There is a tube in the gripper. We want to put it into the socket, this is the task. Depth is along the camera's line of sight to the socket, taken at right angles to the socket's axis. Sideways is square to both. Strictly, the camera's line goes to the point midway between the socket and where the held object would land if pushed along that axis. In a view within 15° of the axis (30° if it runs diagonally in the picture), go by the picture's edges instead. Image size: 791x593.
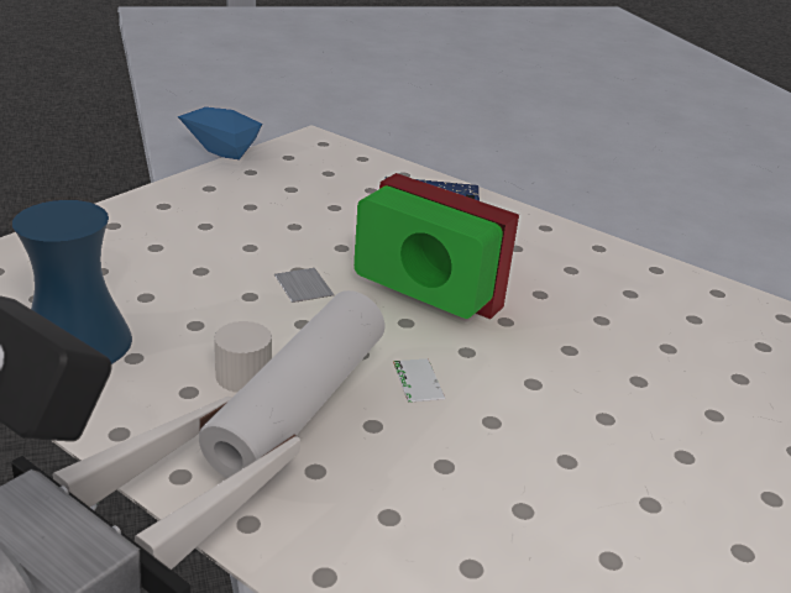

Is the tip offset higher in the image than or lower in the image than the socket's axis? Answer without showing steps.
lower
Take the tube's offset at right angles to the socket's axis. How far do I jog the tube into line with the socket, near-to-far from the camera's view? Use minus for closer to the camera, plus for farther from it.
-4.3 mm
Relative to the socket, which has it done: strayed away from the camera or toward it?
away
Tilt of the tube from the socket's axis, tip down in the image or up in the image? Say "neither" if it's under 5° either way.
up
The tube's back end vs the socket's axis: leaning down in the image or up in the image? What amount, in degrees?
down, 7°
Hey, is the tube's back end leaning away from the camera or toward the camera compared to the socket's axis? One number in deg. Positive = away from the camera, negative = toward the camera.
-1
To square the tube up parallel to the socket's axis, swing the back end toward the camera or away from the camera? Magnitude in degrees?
away, 1°
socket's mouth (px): [425, 260]
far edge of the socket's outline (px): [407, 273]
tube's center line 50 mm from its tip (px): [313, 364]
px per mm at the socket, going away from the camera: 1.2
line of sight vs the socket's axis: 40°
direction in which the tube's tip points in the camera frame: [0.45, -0.49, 0.74]
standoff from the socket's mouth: 77.4 mm
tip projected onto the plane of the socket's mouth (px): [424, 267]
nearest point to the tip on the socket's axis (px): [357, 309]
